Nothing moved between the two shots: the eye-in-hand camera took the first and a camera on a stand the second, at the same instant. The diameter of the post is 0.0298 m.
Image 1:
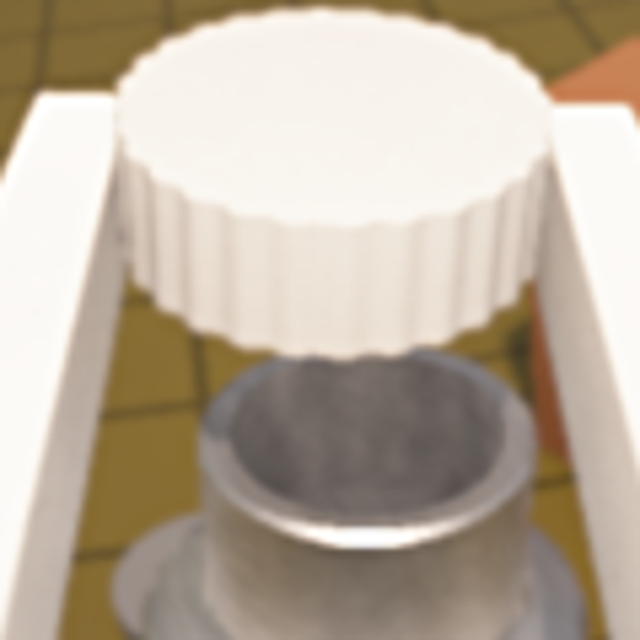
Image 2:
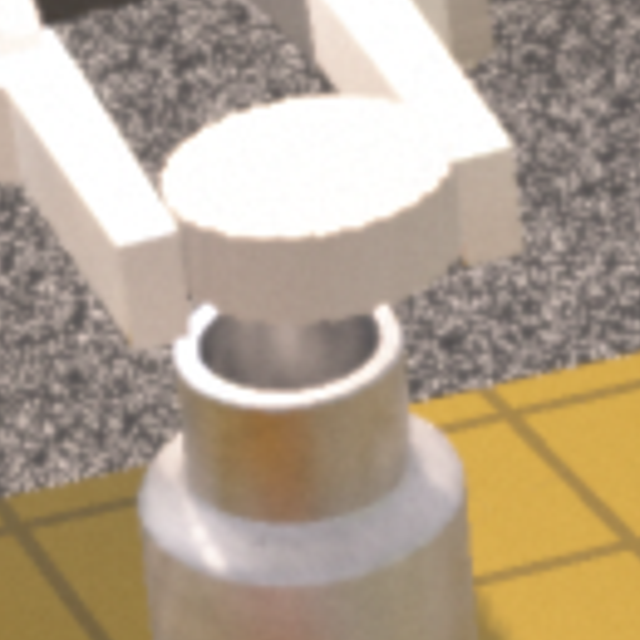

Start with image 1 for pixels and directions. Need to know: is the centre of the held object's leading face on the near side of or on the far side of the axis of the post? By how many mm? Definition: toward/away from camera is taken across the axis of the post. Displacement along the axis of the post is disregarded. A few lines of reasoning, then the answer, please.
Image 1: leading end at (329, 227), post at (367, 428)
Image 2: leading end at (319, 251), post at (288, 340)
Let g be the gap along the axis, d the offset away from image 1's camera, and s the offset to the right in image 1
s ≈ -3.4 mm
In image 1 it looks 17.6 mm out along the axis: 0.79 g + 0.61 d + 0.01 s = 17.6
In image 2 it looks 10.7 mm out along the axis: 0.84 g - 0.53 d - 0.12 s = 10.7
Solving: g = 16.8 mm, d = 7.2 mm
Final answer: Far side, 7.2 mm
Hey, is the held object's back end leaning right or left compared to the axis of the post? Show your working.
Leading end at (329, 227)
10 mm back along its center line: (332, 128)
If it were straight, that would be at (329, 124)
The difference has a component of 3.6 px right
At about 11.91 px/mm, that's 3.6 / 11.91 = 0.3 mm
Its back end leans asin(0.3 / 10) = 2° that way, so its leading end points left
Final answer: Right
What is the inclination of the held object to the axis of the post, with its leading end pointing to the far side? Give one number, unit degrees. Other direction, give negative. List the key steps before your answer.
If it were straight, the held object would be seen about 61° from end-on
It's seen about 56° from end-on
Its back end leans 61 - 56 = 5° to the near side, so its leading end points to the far side
Final answer: 5
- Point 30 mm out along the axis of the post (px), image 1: (370, 126)
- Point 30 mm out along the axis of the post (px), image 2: (269, 139)
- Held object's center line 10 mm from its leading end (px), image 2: (309, 181)
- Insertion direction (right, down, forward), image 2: [0.08, 0.90, 0.43]
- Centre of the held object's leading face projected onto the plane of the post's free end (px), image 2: (328, 363)
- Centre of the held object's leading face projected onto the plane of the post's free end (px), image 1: (330, 382)
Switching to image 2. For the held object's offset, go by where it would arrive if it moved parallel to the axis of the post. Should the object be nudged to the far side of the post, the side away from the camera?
Yes
